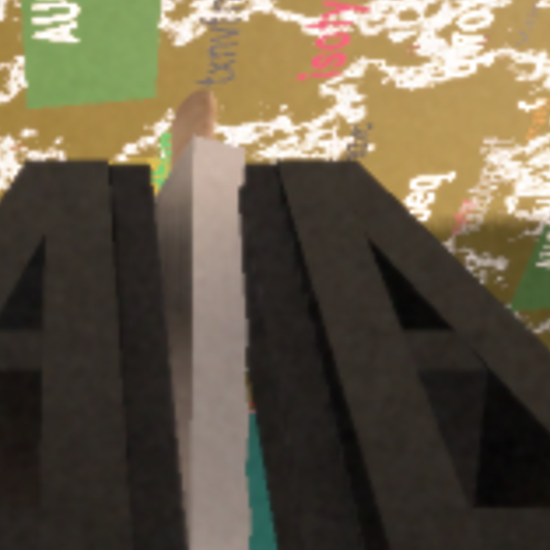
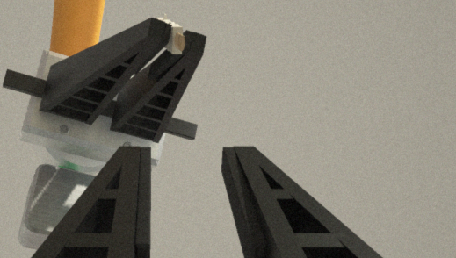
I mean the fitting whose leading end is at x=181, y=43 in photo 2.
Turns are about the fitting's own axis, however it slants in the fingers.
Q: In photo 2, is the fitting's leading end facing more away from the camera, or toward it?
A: Toward

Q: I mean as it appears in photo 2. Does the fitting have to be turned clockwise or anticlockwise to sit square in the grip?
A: Clockwise
